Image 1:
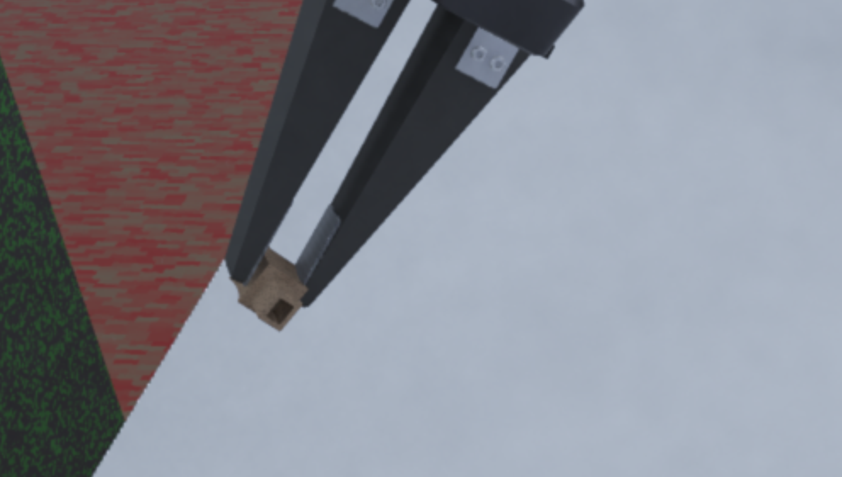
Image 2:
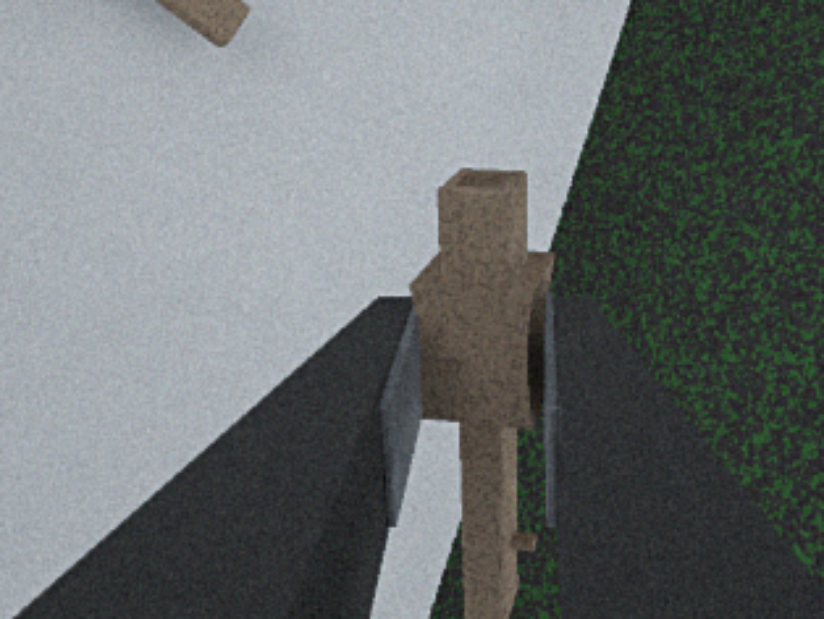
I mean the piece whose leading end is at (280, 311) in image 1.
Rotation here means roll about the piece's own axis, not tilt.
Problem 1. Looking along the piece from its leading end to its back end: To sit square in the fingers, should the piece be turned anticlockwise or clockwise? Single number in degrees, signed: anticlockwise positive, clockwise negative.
+11.0
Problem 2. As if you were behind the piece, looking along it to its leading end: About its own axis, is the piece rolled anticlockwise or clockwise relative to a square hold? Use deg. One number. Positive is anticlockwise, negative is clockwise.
+11.0
